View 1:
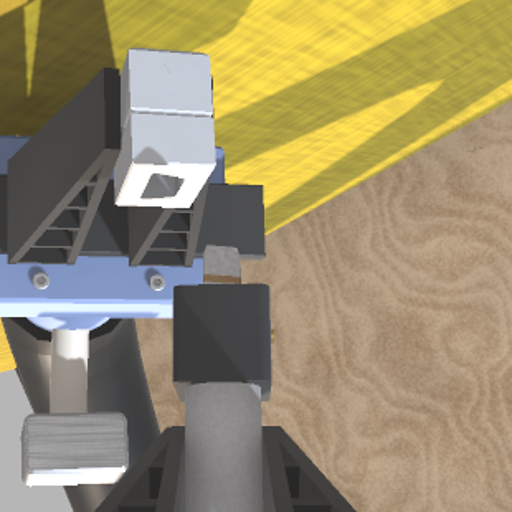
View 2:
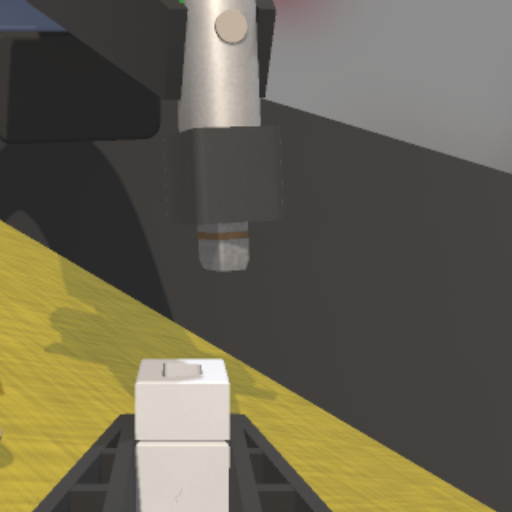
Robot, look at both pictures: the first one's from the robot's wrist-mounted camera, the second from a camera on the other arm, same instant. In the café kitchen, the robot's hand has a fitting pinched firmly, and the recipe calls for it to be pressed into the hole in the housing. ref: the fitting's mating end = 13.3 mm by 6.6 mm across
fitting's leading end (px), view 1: [222, 254]
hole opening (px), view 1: [163, 187]
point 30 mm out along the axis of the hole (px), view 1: [169, 336]
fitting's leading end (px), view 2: [225, 269]
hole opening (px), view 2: [182, 369]
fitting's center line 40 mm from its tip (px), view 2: [215, 52]
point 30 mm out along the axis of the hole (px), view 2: [182, 200]
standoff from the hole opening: 17 mm
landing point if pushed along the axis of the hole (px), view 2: [225, 358]
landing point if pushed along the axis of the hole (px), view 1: [217, 167]
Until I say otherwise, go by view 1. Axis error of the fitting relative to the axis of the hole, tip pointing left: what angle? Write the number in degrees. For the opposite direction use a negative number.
-2.8
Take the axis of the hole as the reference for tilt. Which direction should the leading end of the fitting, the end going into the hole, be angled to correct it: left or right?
left
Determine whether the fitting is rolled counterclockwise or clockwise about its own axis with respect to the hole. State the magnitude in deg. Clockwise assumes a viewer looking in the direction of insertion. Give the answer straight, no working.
counterclockwise, 16.2 degrees
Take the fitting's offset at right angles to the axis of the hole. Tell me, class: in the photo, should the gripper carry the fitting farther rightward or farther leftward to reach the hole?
It should carry it farther leftward.
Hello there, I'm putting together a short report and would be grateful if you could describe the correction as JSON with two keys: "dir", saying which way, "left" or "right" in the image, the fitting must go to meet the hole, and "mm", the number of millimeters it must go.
{"dir": "left", "mm": 11}
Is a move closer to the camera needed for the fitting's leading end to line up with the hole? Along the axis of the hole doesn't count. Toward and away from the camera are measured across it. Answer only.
no
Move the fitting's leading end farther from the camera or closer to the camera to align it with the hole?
farther
